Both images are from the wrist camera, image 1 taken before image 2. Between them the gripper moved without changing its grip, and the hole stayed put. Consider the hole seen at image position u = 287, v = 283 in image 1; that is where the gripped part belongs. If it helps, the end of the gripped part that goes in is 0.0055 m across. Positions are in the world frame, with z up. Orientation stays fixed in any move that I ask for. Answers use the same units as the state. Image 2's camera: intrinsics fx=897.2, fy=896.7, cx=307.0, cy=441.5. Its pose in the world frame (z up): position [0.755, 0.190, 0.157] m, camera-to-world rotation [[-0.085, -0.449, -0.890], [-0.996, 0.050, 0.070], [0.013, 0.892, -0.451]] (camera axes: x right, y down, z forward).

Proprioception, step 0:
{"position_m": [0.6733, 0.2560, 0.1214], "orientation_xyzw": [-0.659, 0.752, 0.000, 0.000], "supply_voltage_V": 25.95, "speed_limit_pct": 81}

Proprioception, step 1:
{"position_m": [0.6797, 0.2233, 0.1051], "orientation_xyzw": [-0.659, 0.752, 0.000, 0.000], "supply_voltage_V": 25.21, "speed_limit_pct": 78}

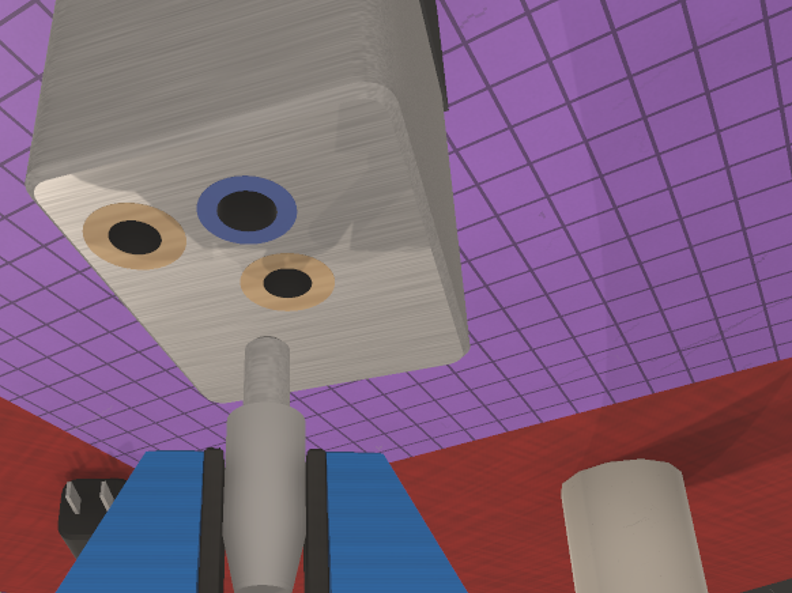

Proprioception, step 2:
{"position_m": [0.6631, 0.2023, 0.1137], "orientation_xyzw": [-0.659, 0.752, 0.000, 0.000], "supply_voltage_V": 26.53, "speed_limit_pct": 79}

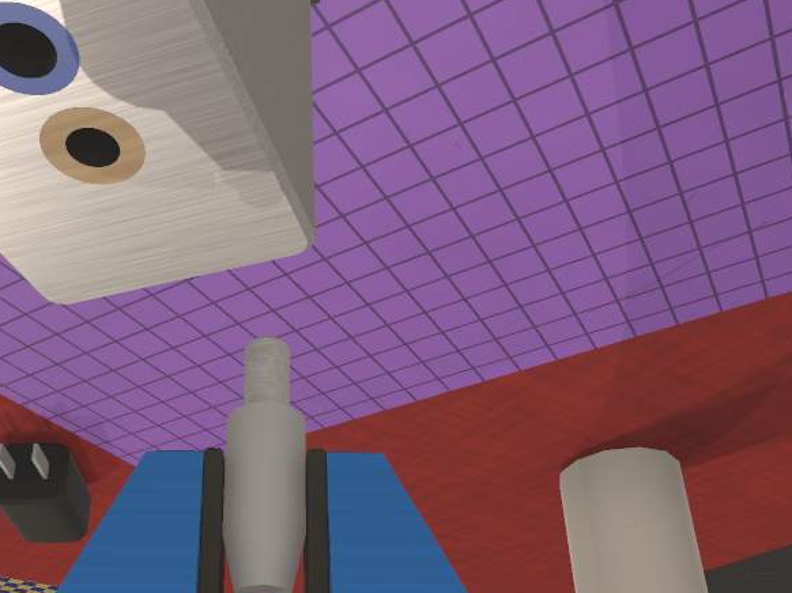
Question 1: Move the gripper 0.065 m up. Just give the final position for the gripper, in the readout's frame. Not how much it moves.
[0.6631, 0.2023, 0.1787]

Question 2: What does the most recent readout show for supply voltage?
26.53 V
